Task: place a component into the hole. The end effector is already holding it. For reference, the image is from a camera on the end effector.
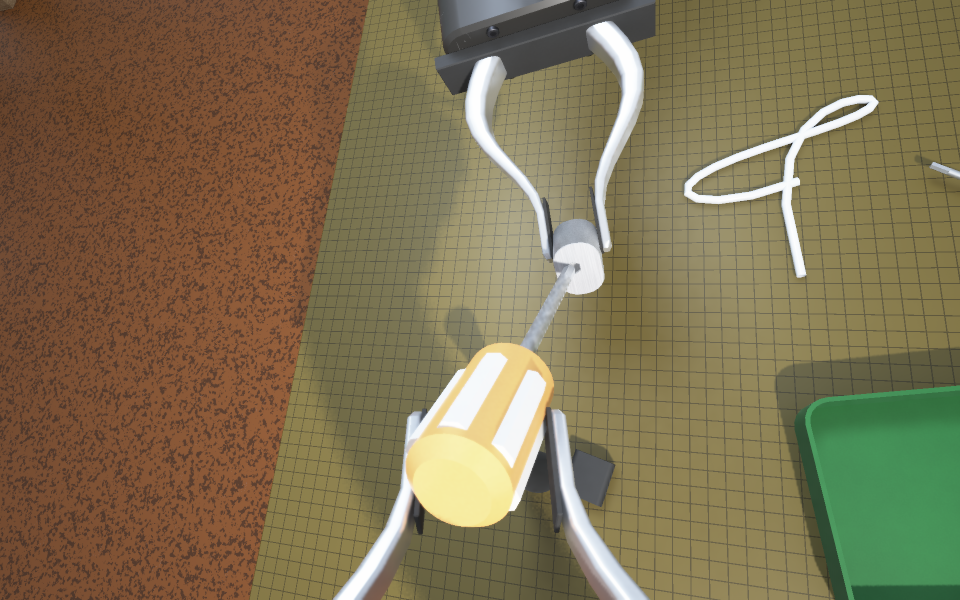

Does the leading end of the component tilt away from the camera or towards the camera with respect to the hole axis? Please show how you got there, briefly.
Leading end at [569, 270]
50 mm back along its center line: [536, 333]
If it were straight, that would be at [574, 373]
The difference has a component of 34.7 px towards the camera
At about 2.59 px/mm, that's 34.7 / 2.59 = 13.4 mm
Its rear end leans asin(13.4 / 50) = 16° that way, so its leading end points away from the camera
So: Away

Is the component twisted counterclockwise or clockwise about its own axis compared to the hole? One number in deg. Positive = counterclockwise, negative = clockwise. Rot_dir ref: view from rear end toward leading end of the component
-12

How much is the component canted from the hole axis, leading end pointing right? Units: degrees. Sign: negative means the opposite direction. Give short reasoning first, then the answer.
Leading end at [569, 270]
50 mm back along its center line: [536, 333]
If it were straight, that would be at [574, 373]
The difference has a component of 35.4 px left
At about 3.62 px/mm, that's 35.4 / 3.62 = 9.8 mm
Its rear end leans asin(9.8 / 50) = 11° that way, so its leading end points right
So: 11

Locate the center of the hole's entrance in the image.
[573, 268]

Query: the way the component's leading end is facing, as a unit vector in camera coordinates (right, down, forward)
[0.33, -0.39, 0.86]

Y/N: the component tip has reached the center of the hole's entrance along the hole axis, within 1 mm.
Yes

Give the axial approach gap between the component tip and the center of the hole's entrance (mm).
0.7 mm

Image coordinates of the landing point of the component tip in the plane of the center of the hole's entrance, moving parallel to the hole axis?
[569, 268]

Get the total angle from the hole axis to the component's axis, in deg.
19°
